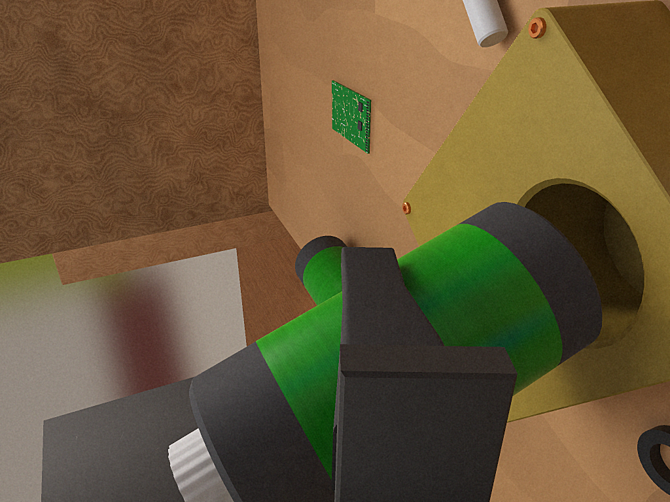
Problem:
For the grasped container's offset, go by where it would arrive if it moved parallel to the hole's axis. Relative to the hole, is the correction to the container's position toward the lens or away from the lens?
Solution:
Away from the lens

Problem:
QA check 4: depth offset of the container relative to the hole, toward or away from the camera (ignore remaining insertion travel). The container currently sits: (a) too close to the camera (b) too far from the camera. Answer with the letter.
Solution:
a

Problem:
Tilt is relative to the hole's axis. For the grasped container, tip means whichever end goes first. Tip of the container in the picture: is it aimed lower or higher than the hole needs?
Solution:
higher

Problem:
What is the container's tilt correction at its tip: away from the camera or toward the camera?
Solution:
The tip needs 11° away from the camera.
